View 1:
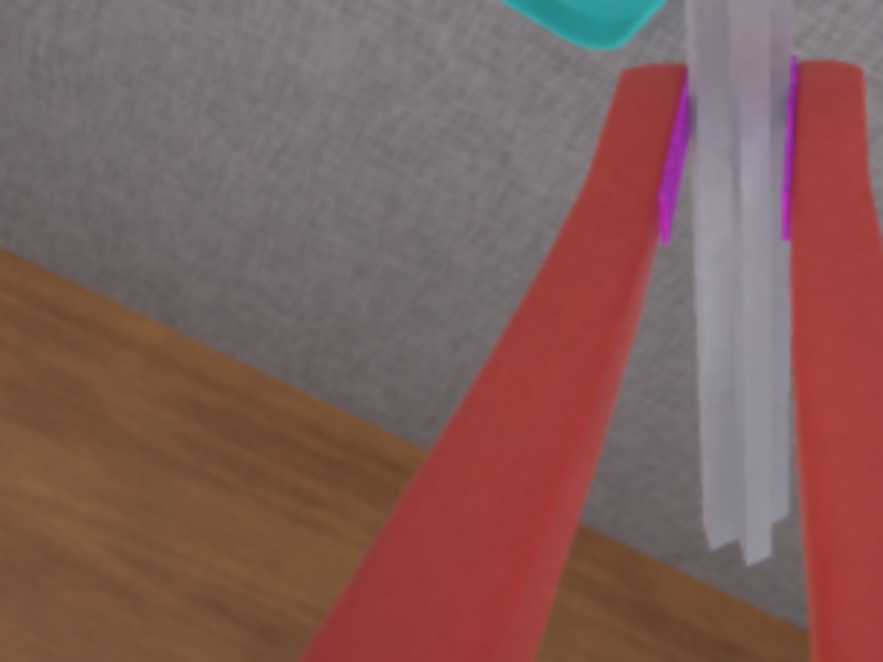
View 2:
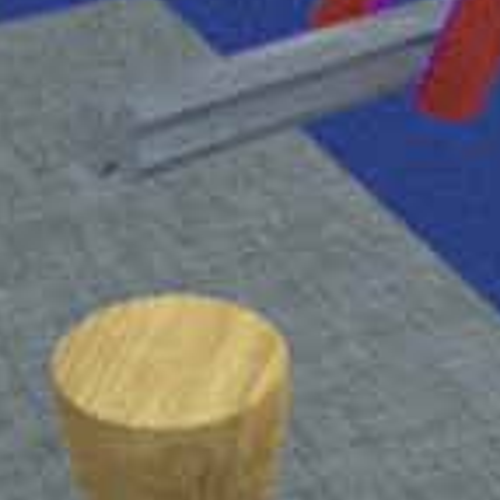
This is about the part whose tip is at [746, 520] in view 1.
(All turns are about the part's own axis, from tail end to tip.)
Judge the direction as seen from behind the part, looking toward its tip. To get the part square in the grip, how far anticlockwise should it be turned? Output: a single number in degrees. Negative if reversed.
-22
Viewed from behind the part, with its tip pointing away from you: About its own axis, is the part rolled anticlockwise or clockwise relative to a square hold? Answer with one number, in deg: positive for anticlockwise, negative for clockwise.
22
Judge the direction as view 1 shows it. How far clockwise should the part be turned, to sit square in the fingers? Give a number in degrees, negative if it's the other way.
22
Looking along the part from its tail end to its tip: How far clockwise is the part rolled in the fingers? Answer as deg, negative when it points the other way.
-22
